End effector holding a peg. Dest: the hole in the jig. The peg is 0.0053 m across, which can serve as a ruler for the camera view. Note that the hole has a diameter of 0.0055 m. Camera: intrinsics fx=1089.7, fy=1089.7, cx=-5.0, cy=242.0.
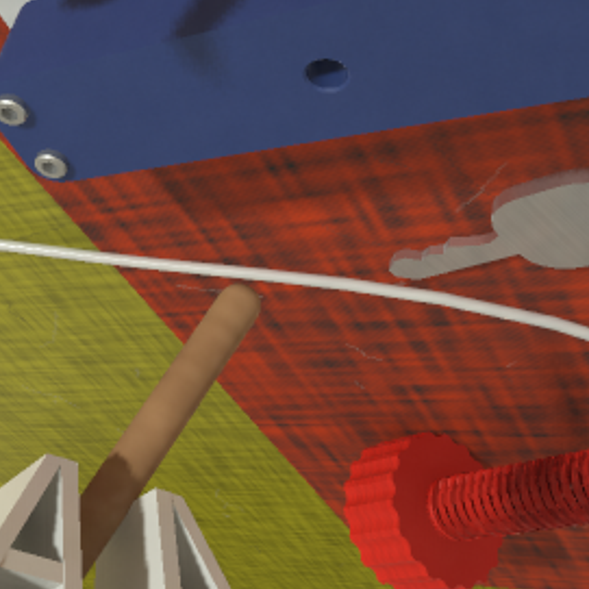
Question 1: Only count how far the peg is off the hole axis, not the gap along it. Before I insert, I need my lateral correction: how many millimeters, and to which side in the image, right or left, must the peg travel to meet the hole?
3.5 mm, right
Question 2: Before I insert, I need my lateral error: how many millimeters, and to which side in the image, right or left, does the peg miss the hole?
3.5 mm, left
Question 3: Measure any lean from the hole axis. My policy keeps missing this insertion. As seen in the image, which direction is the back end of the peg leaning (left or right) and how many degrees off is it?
Left, 17 degrees
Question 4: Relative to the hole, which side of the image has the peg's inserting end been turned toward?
Right
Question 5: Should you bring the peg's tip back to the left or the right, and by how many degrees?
The left, 17°
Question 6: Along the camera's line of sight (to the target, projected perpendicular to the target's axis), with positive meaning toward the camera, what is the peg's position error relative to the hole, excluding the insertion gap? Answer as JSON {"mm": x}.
{"mm": -2.4}
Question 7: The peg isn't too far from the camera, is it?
Yes, it is.
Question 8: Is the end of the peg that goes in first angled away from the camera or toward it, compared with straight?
toward
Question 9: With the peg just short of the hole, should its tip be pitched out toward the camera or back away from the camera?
Back away from the camera
